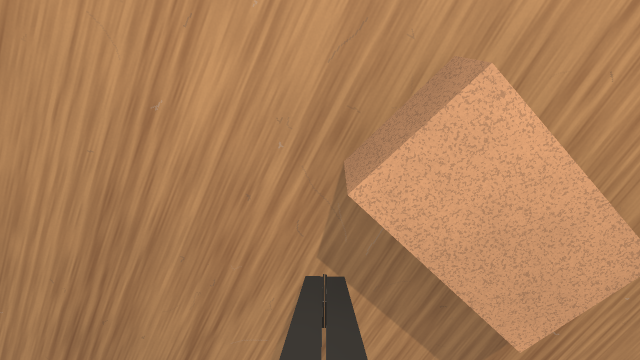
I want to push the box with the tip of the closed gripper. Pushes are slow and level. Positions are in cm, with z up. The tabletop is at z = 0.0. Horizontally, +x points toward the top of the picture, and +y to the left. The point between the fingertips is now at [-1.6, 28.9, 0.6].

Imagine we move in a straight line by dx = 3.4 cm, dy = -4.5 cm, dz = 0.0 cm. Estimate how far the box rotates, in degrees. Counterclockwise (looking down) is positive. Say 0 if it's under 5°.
0

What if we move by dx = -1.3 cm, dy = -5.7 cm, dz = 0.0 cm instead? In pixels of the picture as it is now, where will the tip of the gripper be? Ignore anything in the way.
[459, 313]
